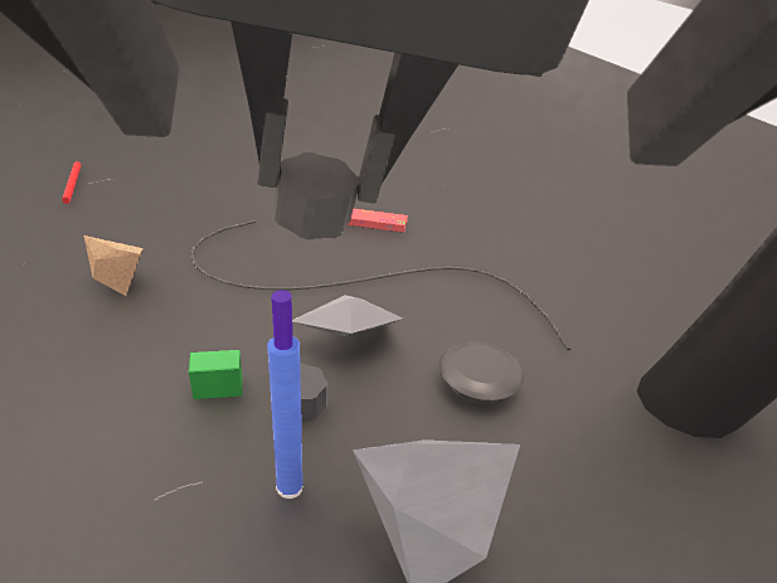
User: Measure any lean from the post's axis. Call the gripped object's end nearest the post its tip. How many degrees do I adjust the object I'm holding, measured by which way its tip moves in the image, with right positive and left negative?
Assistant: 9°

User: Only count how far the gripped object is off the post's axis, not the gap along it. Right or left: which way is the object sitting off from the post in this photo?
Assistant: right

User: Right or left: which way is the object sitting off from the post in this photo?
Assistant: right

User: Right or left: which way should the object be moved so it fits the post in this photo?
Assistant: left

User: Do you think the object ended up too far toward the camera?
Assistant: No

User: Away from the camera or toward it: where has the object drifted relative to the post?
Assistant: Away from it

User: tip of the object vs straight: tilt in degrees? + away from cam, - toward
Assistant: +8°
